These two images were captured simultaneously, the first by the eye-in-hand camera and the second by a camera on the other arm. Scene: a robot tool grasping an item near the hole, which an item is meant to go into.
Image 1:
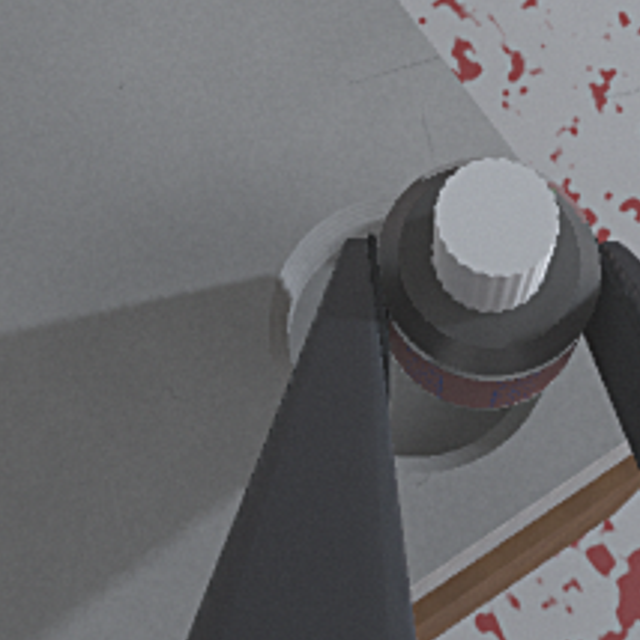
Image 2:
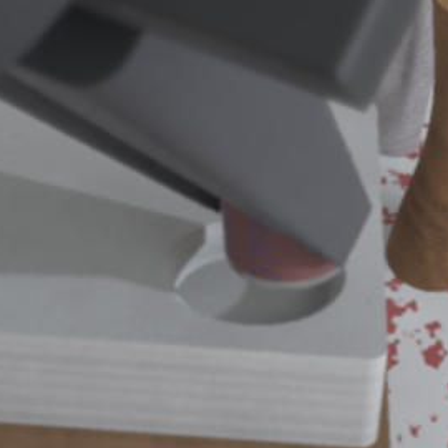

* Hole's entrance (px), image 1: [410, 325]
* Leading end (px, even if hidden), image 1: [477, 311]
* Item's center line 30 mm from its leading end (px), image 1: [495, 225]
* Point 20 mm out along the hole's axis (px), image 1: [423, 259]
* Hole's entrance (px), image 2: [254, 269]
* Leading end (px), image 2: [289, 258]
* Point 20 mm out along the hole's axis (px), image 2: [259, 163]
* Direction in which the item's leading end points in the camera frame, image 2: [0.04, 0.83, 0.55]
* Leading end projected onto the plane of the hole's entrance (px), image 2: [287, 284]
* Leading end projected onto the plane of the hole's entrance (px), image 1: [472, 326]
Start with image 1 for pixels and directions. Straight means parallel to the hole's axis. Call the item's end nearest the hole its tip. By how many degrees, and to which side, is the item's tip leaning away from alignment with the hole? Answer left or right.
2 degrees, right
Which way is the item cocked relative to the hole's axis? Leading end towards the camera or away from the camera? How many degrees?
Away, 5°
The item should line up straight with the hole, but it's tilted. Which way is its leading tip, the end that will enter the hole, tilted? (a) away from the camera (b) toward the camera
a
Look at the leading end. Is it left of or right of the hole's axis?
Right
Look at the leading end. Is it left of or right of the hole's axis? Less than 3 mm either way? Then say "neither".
Right
